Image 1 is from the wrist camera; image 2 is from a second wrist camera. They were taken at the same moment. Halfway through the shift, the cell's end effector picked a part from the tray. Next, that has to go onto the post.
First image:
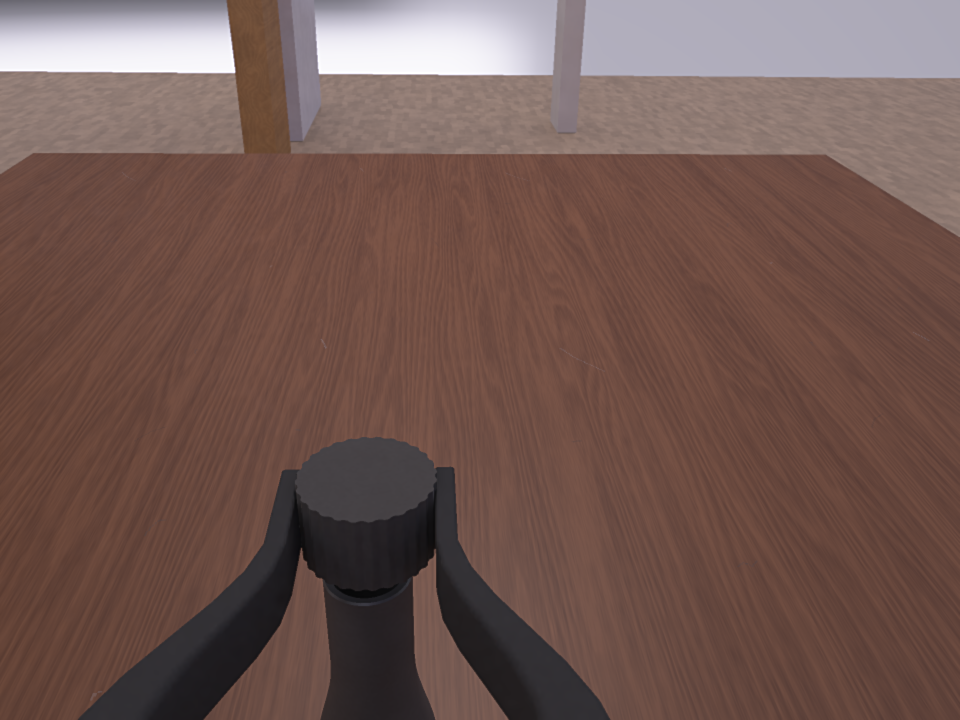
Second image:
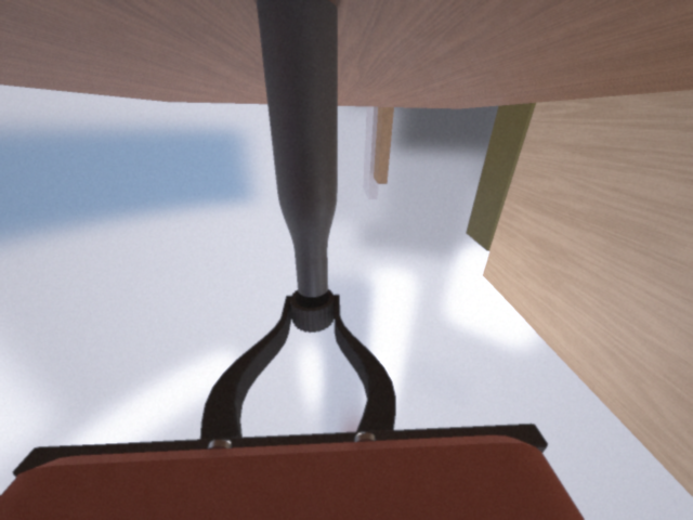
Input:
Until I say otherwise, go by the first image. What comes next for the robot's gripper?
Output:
It's lined up and straight, so slide it straight on.
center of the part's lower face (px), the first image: (370, 542)
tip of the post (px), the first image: (367, 571)
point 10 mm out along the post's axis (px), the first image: (364, 521)
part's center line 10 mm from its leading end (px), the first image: (367, 490)
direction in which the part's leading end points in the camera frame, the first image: [-0.02, 0.88, 0.48]
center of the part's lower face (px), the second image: (312, 297)
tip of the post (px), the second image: (313, 288)
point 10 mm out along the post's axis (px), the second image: (314, 305)
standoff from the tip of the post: 5.5 mm
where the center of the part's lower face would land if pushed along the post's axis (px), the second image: (311, 287)
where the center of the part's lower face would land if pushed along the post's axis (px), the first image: (371, 569)

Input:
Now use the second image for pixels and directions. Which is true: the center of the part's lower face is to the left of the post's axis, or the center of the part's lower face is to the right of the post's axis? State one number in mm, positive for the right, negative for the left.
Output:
-0.6
